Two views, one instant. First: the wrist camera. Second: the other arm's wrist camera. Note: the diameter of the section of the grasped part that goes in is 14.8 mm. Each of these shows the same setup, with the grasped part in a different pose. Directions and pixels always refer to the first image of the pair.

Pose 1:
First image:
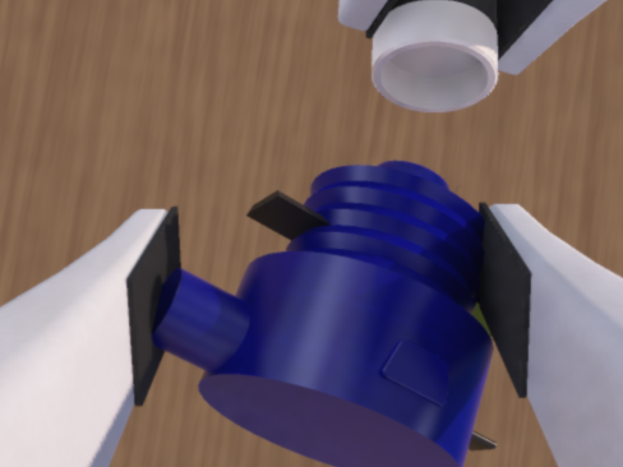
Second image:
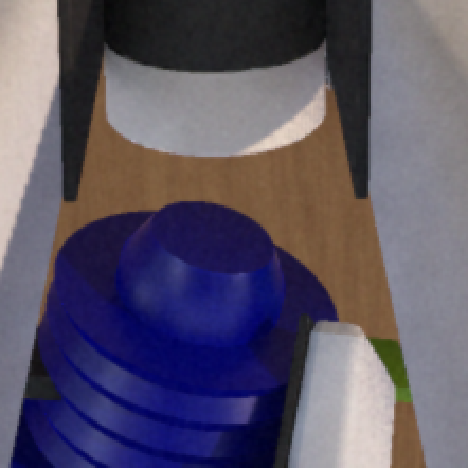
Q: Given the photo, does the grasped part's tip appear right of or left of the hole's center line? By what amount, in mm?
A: left, 2.8 mm
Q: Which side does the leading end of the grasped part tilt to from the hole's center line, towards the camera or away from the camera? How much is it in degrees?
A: away, 1°
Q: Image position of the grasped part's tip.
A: (411, 183)
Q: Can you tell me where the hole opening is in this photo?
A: (434, 79)

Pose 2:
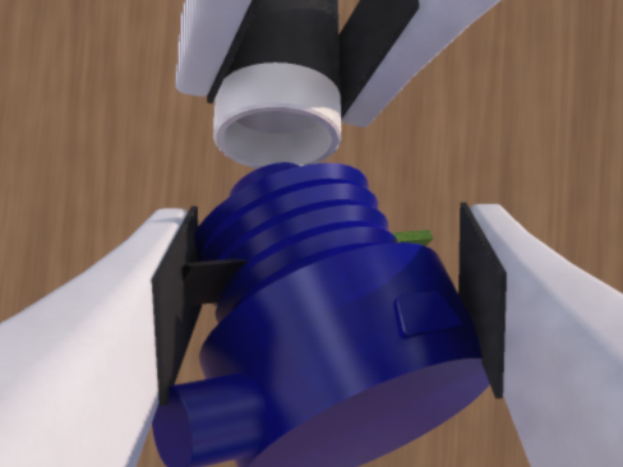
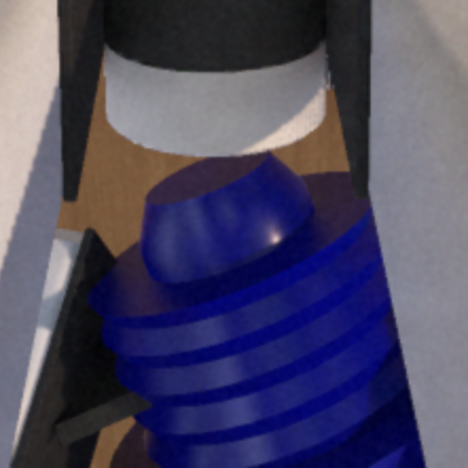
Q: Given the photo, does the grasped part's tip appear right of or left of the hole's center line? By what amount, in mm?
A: left, 1.4 mm
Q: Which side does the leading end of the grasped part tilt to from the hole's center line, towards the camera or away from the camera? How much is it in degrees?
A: away, 3°
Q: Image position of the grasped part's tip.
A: (266, 186)
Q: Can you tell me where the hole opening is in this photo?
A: (277, 140)

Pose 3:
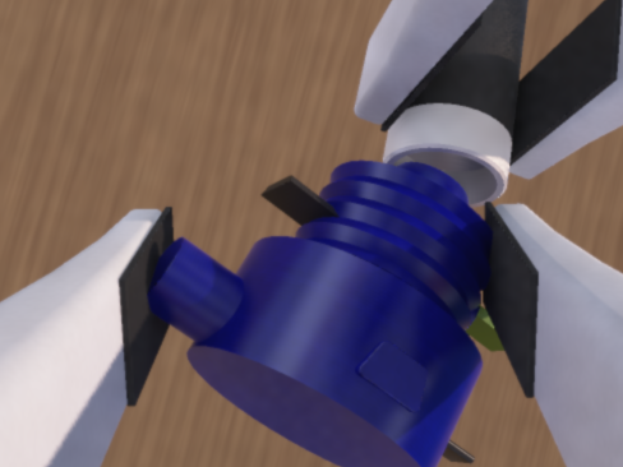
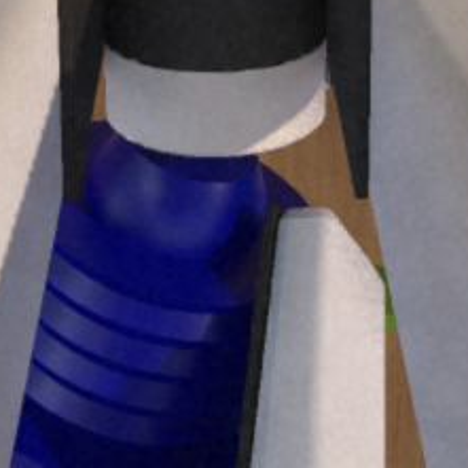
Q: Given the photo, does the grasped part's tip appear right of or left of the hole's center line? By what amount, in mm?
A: left, 1.4 mm
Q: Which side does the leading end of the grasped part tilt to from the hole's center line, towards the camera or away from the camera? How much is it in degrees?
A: 0°
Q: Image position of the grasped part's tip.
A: (431, 186)
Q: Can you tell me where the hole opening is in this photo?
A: (443, 179)

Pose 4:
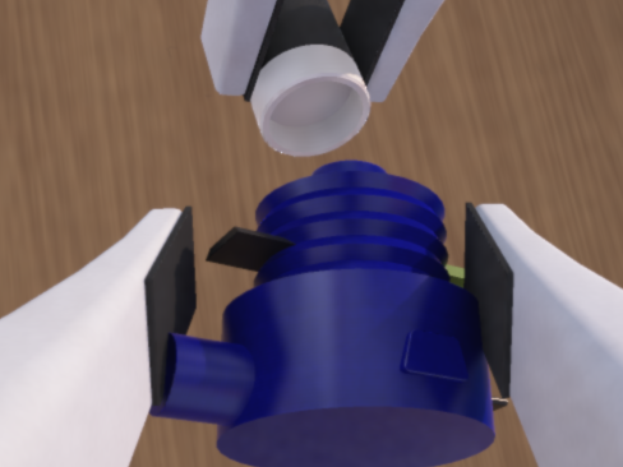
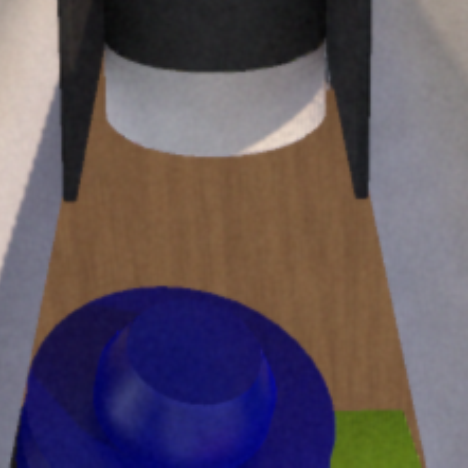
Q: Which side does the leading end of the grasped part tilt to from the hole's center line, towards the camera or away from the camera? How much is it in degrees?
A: towards, 8°
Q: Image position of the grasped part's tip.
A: (349, 180)
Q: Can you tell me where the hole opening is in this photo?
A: (316, 117)

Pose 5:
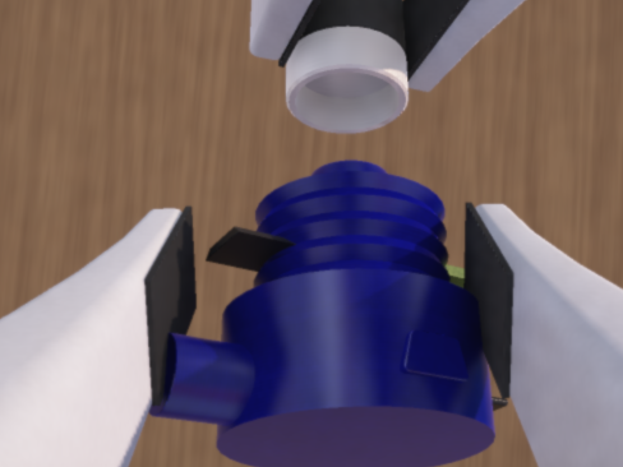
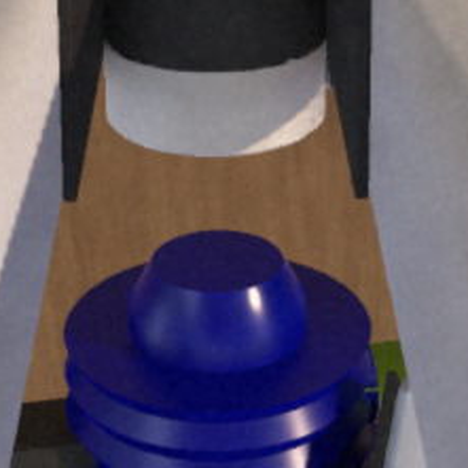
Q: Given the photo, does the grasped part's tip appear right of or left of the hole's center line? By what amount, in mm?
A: 0.0 mm
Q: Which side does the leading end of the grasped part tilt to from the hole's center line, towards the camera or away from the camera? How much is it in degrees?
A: 0°
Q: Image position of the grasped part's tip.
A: (349, 180)
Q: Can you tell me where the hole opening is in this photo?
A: (347, 102)
